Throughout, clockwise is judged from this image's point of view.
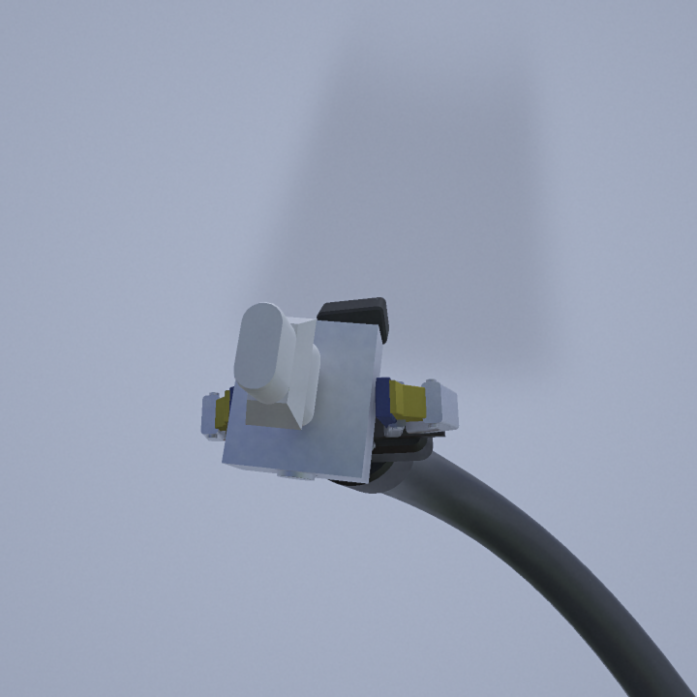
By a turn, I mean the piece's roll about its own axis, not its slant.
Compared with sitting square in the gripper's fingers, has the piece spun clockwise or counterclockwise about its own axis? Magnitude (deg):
8° clockwise
